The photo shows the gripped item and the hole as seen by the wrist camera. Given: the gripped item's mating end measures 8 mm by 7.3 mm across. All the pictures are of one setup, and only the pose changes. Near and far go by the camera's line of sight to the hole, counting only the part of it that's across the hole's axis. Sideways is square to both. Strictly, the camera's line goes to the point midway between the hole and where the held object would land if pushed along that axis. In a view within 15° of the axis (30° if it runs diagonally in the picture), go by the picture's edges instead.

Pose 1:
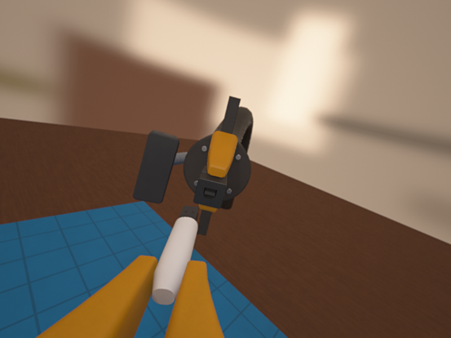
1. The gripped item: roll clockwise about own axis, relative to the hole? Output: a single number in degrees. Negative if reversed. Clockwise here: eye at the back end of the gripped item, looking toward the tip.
-8

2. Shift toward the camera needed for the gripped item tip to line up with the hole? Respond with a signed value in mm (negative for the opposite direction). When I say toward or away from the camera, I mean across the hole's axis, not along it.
4.1

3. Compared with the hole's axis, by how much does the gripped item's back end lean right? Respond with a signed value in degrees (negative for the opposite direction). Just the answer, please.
2
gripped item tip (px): (191, 211)
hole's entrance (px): (209, 194)
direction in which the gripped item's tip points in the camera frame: [0.02, -0.35, 0.94]

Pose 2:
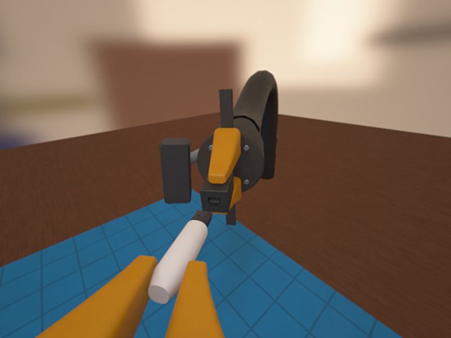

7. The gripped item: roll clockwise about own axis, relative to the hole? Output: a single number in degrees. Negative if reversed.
8

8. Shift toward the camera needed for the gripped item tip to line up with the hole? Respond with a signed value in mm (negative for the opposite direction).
-7.3

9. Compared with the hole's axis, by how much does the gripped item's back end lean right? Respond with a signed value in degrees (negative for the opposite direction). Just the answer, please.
-6
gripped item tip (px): (204, 216)
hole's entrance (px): (214, 202)
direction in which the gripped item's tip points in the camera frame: [0.20, -0.28, 0.94]

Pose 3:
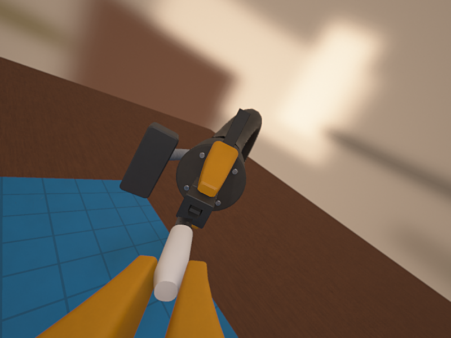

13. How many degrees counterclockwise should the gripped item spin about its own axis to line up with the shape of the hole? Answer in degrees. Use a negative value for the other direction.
-14

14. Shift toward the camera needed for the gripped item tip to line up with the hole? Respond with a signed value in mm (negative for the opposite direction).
2.0

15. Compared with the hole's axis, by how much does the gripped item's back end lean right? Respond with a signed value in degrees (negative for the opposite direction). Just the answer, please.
5
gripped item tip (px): (184, 223)
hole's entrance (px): (194, 212)
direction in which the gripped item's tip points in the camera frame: [-0.09, -0.16, 0.98]

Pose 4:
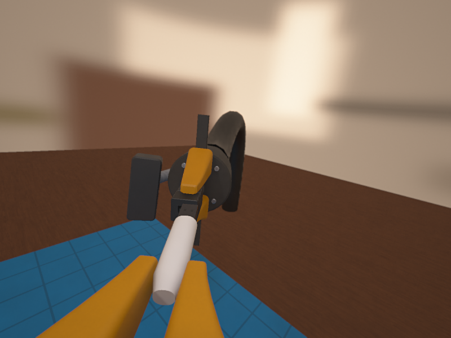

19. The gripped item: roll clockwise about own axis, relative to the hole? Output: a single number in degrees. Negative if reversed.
0

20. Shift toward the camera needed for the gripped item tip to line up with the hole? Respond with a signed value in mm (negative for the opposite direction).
-18.6

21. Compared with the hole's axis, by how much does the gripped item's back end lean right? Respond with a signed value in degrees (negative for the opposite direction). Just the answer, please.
4
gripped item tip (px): (190, 209)
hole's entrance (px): (183, 211)
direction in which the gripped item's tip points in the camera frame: [0.01, -0.38, 0.92]

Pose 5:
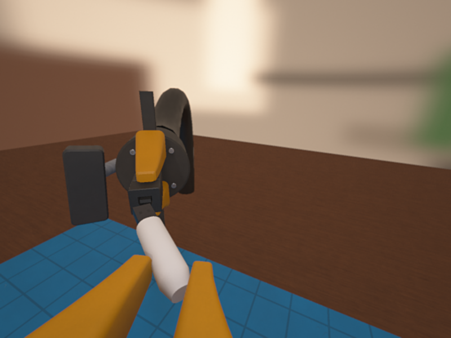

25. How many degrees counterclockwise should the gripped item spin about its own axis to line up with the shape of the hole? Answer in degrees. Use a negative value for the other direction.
4

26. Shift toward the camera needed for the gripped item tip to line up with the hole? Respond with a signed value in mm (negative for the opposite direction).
-9.0

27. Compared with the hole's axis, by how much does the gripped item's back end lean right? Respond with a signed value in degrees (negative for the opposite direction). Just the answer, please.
22
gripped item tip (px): (141, 211)
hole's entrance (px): (145, 201)
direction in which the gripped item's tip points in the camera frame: [-0.58, -0.41, 0.70]

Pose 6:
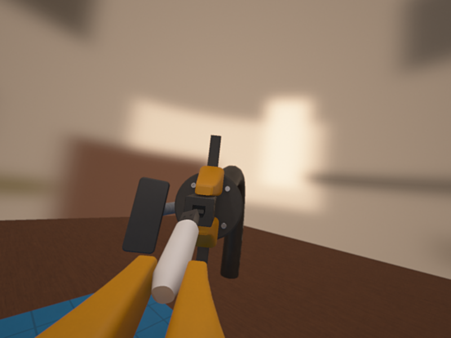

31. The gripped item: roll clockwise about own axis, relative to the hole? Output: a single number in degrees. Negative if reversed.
-22

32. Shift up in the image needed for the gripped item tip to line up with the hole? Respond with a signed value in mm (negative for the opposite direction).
0.5

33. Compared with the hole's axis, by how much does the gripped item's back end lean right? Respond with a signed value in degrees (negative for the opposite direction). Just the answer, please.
-1
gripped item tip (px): (192, 216)
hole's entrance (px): (198, 211)
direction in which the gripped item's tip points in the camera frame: [0.03, -0.28, 0.96]

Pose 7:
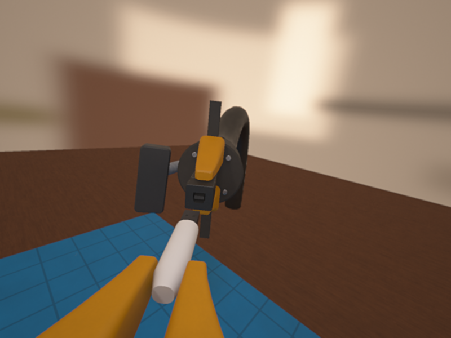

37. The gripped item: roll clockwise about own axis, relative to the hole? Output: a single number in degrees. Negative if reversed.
0

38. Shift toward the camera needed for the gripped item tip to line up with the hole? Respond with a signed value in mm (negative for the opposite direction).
0.0

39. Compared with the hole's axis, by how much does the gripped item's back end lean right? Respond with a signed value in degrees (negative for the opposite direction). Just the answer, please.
0
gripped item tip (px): (192, 216)
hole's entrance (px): (198, 198)
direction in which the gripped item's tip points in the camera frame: [0.03, -0.28, 0.96]

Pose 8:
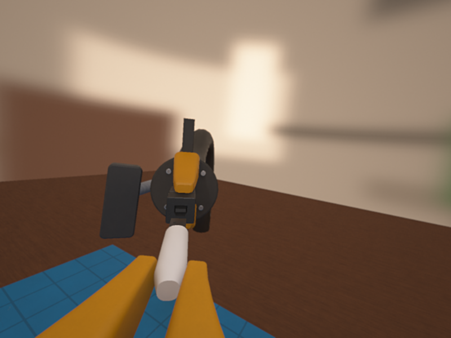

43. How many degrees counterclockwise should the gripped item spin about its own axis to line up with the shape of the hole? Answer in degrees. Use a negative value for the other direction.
0

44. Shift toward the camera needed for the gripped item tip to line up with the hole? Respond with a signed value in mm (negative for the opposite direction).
0.0

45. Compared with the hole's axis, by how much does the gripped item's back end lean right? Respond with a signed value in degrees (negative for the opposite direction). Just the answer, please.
0
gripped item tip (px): (178, 224)
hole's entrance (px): (180, 210)
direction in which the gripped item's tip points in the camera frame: [-0.17, -0.15, 0.97]
